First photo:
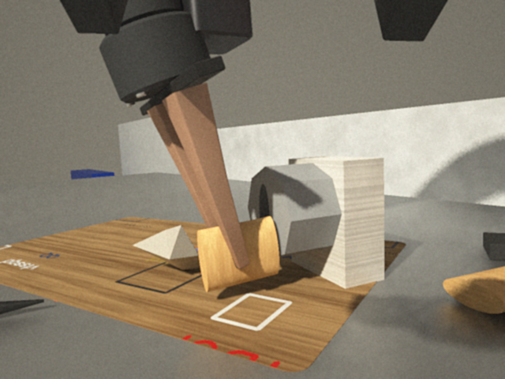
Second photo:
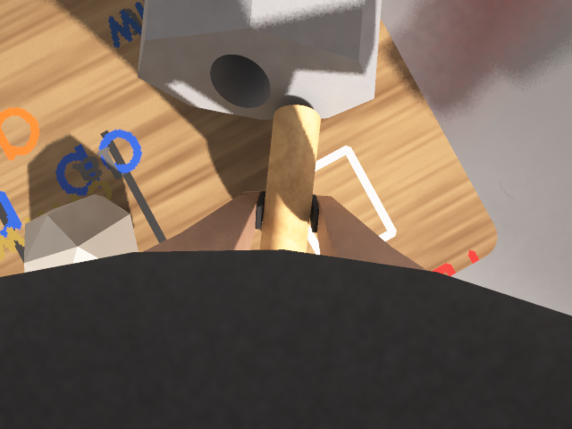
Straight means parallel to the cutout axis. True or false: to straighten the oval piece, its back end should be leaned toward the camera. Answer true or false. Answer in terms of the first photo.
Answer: true

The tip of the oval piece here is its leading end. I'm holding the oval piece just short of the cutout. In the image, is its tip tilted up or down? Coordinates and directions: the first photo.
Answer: Up

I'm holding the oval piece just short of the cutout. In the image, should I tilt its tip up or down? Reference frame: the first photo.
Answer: Down

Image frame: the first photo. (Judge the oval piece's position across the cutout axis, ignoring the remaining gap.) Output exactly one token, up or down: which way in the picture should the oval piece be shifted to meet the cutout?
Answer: up

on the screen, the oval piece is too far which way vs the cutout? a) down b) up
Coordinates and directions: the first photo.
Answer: a

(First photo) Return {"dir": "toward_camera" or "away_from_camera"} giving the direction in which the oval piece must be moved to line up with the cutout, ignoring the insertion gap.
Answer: {"dir": "away_from_camera"}

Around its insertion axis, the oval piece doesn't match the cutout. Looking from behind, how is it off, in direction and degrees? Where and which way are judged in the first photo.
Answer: Counter-clockwise by 2°
